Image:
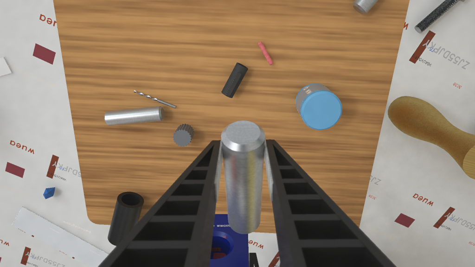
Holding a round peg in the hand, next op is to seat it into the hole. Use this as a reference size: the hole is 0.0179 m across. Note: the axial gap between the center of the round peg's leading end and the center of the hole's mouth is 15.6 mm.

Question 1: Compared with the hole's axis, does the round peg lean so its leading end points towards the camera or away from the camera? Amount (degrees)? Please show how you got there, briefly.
If it were straight, the round peg would be seen about 51° from end-on
It's seen about 30° from end-on
Its back end leans 51 - 30 = 21° towards the camera, so its leading end points away from the camera
Final answer: 21° away

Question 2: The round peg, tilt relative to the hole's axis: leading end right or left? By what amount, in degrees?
2° right
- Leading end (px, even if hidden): [244, 221]
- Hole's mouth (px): [214, 244]
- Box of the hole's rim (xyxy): [198, 233, 230, 256]
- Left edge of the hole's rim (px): [198, 244]
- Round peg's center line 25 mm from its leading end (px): [243, 194]
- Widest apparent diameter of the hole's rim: 32 px
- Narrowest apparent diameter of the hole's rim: 23 px
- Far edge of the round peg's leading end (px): [243, 210]
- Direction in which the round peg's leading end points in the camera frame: [0.02, 0.72, 0.69]
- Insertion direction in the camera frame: [0.01, 0.92, 0.39]
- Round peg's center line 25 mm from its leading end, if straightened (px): [244, 181]
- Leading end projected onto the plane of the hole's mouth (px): [244, 243]
